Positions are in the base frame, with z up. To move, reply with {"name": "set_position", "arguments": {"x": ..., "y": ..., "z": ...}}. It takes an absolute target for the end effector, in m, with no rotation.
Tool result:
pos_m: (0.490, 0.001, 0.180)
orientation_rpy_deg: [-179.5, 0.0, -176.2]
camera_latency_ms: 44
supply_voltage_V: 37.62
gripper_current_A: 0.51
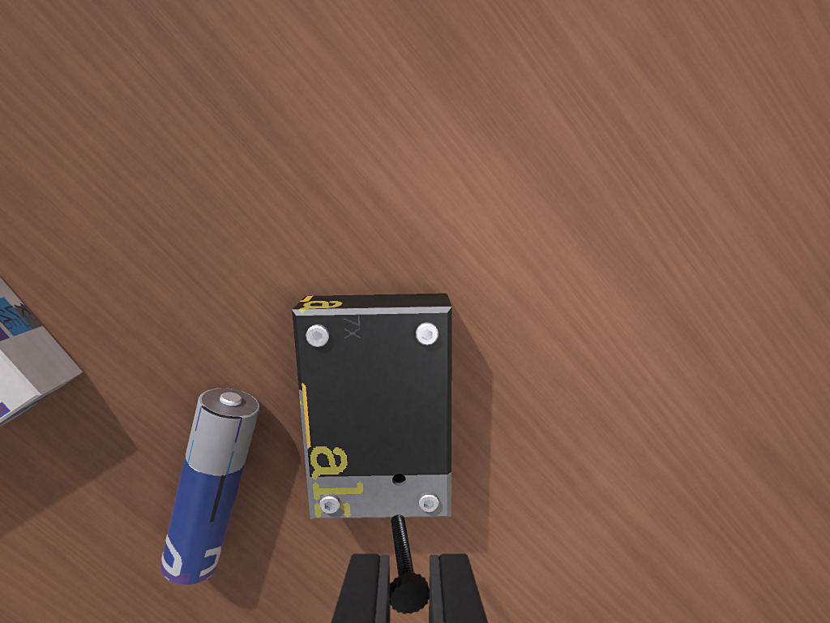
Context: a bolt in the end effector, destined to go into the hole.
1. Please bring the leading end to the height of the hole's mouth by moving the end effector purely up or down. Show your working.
Now at (0.490, 0.001, 0.180)
Move by (0.000, 0.000, -0.012)
x: 0.490 + 0.000 = 0.490
y: 0.001 + 0.000 = 0.001
z: 0.180 - 0.012 = 0.168
Final answer: {"name": "set_position", "arguments": {"x": 0.490, "y": 0.001, "z": 0.168}}
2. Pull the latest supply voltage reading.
37.62 V
